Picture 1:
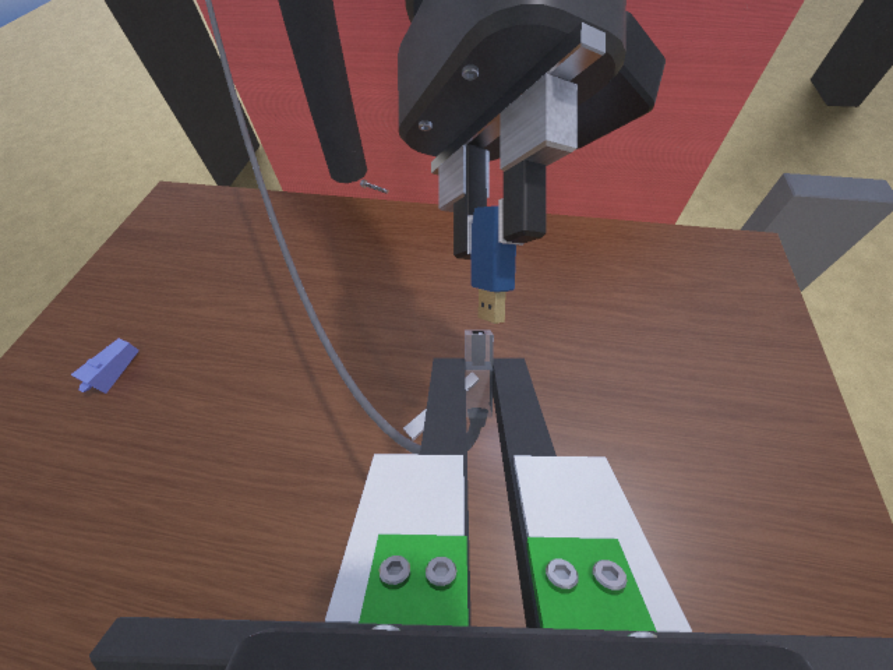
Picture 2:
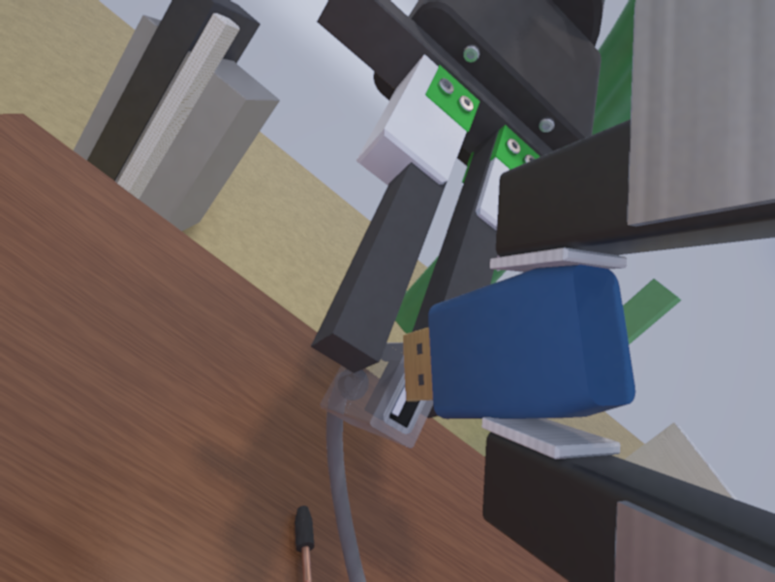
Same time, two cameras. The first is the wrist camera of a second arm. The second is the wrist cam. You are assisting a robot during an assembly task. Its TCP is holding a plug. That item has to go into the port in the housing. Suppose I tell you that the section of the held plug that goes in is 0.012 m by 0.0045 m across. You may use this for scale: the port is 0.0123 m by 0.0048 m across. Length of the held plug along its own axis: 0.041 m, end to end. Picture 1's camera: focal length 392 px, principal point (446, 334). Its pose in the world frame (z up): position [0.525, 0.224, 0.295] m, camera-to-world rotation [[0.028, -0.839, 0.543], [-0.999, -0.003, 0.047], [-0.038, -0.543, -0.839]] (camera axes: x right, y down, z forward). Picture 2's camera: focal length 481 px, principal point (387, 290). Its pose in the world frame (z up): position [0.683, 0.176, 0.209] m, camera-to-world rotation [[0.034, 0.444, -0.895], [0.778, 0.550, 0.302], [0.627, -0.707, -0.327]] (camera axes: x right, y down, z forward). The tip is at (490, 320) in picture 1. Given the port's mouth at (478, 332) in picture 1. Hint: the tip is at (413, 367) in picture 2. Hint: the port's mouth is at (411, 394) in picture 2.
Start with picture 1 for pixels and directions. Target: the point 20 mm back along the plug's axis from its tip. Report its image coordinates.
(492, 266)

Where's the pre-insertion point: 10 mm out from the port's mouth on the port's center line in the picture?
(478, 306)

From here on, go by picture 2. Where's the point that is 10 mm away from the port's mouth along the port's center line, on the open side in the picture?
(438, 399)

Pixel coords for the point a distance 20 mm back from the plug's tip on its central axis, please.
(484, 354)

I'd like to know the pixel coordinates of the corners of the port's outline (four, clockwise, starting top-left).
(415, 360), (434, 372), (407, 428), (387, 417)

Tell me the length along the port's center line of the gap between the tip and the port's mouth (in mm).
5

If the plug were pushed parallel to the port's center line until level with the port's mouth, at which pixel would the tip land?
(401, 366)

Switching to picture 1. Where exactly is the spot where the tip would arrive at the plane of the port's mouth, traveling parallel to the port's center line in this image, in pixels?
(490, 333)

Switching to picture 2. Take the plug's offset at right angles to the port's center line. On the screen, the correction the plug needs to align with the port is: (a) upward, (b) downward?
(b) downward

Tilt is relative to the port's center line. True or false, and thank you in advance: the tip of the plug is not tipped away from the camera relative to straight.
True

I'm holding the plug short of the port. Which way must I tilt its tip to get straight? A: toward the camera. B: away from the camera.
B

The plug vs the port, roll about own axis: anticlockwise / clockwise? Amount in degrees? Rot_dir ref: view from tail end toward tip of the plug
28.4° anticlockwise

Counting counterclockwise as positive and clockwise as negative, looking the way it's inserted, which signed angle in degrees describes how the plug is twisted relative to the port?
28.4°

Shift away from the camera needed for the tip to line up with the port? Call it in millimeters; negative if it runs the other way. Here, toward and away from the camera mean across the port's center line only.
3

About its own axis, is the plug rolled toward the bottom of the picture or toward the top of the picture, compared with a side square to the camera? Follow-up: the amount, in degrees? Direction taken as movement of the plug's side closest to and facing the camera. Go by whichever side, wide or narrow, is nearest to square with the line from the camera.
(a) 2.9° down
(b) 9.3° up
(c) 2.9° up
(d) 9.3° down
b

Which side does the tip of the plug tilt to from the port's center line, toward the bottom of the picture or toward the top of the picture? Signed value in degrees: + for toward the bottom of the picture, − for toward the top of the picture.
7.8

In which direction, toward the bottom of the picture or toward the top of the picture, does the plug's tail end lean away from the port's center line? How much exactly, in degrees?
7.8° up

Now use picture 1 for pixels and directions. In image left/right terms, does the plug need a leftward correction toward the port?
Yes

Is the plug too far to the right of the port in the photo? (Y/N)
Y
